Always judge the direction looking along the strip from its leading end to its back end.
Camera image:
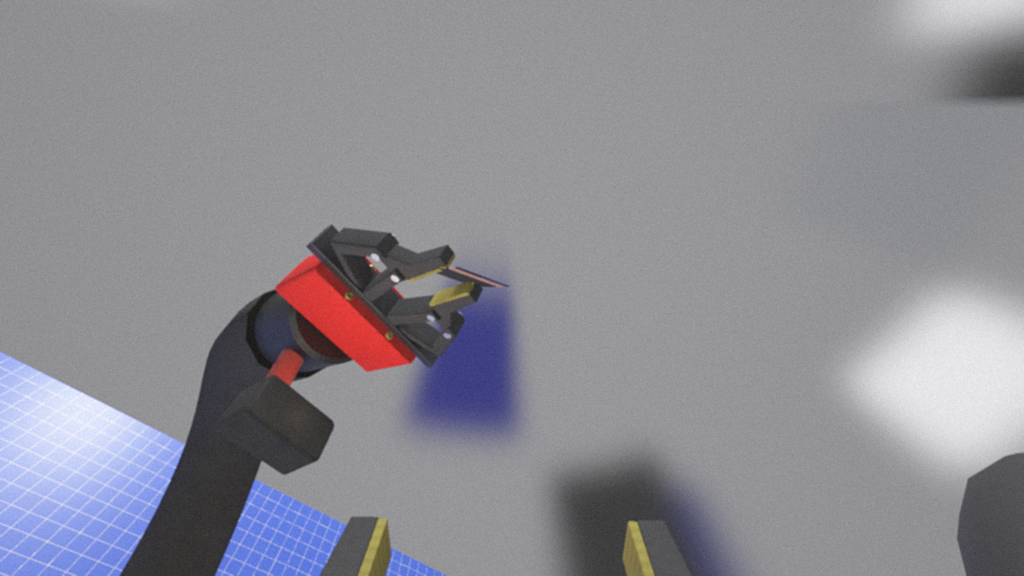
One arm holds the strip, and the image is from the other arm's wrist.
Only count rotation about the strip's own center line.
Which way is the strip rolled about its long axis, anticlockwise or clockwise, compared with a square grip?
anticlockwise
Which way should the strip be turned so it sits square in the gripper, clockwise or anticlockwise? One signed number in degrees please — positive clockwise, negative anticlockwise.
+29
